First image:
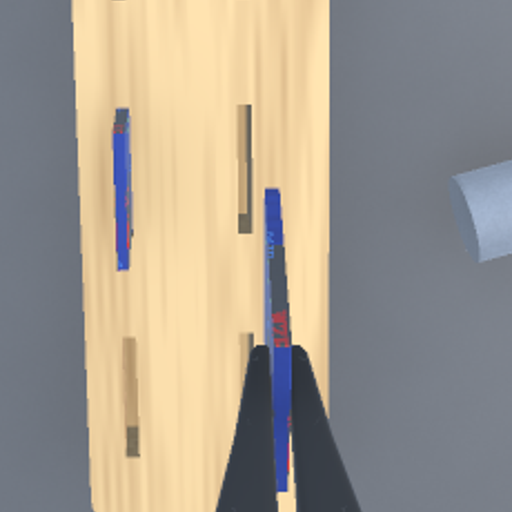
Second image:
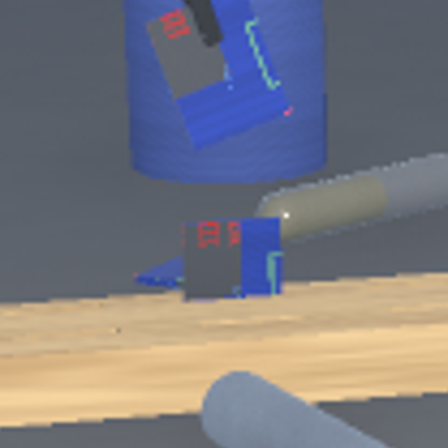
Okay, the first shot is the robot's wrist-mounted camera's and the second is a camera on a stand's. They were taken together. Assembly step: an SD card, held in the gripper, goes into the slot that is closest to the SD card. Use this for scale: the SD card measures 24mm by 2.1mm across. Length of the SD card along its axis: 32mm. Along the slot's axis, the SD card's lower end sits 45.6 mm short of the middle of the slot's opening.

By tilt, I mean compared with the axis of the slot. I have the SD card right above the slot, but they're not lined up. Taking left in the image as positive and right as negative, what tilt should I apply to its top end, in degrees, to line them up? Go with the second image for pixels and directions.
-19°
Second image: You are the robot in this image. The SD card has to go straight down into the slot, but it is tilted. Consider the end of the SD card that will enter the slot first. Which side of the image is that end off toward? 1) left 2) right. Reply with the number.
2
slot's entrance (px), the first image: x=244, y=169
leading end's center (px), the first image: x=271, y=256
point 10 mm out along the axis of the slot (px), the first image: x=249, y=183
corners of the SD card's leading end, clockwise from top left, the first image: x=264, y=187, x=279, y=186, x=277, y=320, x=263, y=320
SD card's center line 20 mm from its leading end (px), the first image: x=277, y=352
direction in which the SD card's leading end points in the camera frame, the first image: [0.00, -0.48, 0.88]
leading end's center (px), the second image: x=242, y=131
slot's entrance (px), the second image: x=252, y=320
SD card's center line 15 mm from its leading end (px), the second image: x=219, y=71
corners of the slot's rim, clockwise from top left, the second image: x=199, y=322, x=302, y=315, x=305, y=317, x=202, y=325
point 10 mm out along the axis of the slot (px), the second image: x=251, y=279
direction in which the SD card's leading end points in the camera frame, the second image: [0.36, 0.92, 0.16]
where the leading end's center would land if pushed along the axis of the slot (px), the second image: x=247, y=320
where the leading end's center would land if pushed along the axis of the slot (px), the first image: x=245, y=176
